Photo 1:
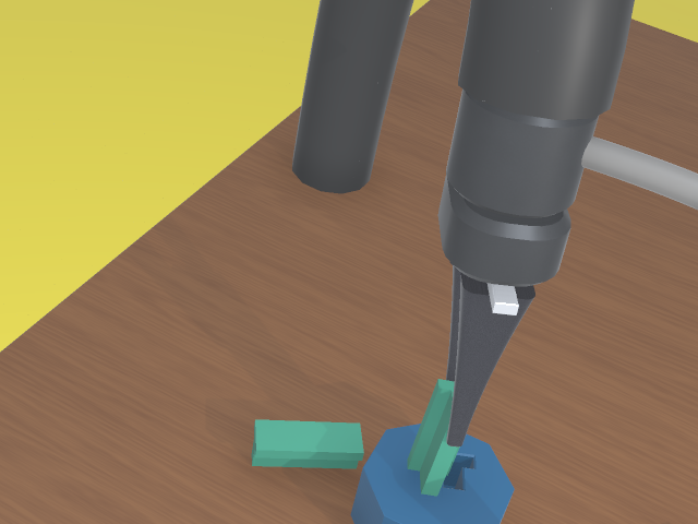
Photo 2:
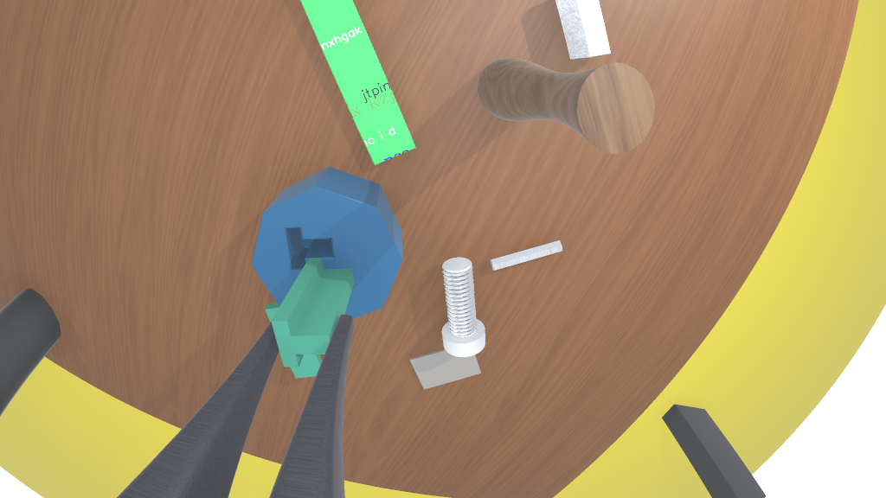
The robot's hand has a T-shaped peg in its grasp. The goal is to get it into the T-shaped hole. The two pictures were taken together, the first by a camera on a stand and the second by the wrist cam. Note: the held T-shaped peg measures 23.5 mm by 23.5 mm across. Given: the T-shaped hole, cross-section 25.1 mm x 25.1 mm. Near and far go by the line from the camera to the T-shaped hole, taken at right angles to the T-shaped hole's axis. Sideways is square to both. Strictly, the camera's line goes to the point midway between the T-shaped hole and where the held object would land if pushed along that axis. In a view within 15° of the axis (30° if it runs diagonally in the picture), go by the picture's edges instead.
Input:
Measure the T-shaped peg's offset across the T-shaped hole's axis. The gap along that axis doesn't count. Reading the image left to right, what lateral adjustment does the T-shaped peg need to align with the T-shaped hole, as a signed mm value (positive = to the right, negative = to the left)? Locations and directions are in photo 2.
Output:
-17.0 mm
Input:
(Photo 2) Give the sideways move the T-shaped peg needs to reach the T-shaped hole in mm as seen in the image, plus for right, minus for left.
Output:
-17.0 mm
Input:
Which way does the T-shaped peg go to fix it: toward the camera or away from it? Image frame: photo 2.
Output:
Toward the camera, 9.3 mm.
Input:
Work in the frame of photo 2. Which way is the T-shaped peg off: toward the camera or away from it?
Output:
Away from the camera, 9.3 mm.
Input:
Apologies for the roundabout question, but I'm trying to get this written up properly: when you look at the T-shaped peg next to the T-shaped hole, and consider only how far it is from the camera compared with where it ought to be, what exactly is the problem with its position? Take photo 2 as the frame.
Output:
It's too far from the camera
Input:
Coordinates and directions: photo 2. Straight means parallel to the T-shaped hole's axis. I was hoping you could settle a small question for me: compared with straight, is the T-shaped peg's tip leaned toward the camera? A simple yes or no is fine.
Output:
No
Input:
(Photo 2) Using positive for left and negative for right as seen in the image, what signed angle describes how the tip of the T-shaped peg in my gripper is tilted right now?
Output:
-4.1°
